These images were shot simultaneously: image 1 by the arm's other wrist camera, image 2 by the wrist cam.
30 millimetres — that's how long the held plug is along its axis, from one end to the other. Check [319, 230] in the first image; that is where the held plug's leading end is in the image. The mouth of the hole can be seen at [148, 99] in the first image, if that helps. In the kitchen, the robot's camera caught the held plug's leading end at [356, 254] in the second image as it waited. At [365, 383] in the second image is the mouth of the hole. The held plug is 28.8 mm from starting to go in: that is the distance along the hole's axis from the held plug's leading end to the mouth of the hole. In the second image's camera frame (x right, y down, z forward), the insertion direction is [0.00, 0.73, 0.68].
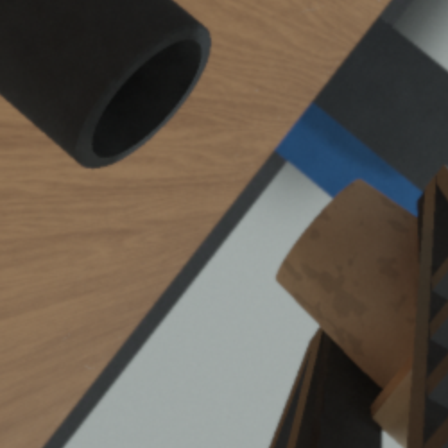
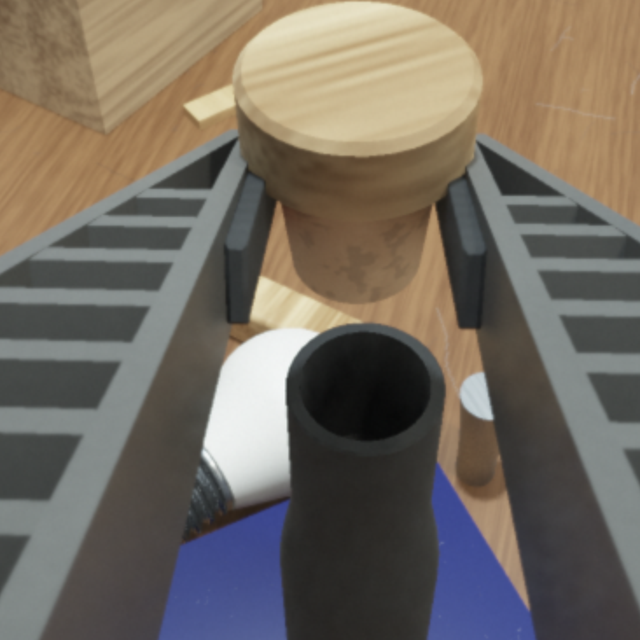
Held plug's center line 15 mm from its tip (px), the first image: [411, 306]
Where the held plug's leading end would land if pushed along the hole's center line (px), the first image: [153, 89]

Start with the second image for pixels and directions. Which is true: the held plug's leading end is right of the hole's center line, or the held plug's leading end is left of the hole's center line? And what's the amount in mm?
Left, 2 mm
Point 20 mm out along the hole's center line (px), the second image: [368, 296]
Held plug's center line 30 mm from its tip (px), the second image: [357, 65]

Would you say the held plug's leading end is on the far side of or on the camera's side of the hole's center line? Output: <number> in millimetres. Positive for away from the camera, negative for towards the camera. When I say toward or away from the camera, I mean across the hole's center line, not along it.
0
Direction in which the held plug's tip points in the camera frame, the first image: [-0.77, -0.62, 0.16]

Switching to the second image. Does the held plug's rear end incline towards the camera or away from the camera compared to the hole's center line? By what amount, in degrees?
Towards, 1.0°
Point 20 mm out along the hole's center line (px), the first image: [262, 195]
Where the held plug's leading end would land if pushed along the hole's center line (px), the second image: [353, 385]

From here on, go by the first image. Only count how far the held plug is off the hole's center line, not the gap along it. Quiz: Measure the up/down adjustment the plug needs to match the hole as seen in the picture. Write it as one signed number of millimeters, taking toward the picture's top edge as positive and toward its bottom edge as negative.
-1 mm
